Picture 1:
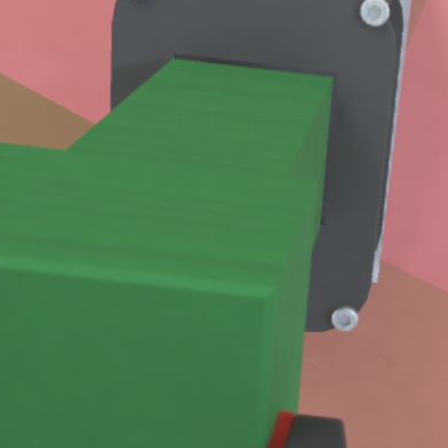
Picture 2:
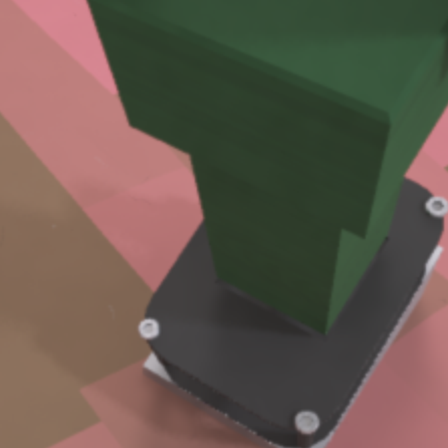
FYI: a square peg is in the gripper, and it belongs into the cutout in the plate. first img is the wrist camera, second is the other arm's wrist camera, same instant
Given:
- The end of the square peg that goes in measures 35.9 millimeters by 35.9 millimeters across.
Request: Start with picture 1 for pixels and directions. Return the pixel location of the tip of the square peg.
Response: (248, 144)
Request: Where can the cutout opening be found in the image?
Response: (251, 141)
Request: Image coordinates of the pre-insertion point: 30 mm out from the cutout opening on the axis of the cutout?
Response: (224, 181)
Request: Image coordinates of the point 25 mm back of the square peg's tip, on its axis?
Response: (226, 178)
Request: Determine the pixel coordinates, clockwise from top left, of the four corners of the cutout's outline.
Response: (174, 53), (337, 72), (324, 225), (168, 207)
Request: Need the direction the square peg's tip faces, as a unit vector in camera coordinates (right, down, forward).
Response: [0.04, -0.32, 0.95]
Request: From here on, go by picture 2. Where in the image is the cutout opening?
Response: (300, 260)
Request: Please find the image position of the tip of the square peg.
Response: (300, 255)
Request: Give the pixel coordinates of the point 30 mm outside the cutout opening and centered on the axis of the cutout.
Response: (302, 219)
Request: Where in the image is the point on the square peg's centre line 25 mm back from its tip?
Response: (302, 221)
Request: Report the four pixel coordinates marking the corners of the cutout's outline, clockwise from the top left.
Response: (277, 185), (389, 238), (325, 342), (215, 282)
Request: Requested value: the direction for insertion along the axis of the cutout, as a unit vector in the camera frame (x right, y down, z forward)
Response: [0.23, 0.33, 0.91]
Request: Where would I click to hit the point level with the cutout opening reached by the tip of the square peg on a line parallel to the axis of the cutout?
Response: (300, 260)
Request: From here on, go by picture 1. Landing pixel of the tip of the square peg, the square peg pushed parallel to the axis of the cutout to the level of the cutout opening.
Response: (250, 140)
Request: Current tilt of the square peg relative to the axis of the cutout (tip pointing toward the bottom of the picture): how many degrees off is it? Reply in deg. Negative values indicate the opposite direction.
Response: 0
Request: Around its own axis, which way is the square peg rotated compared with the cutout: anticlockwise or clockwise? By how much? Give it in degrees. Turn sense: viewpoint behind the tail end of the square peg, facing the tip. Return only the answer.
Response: 0°
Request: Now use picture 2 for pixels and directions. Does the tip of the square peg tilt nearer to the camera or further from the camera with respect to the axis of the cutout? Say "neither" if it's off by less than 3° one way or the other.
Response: neither
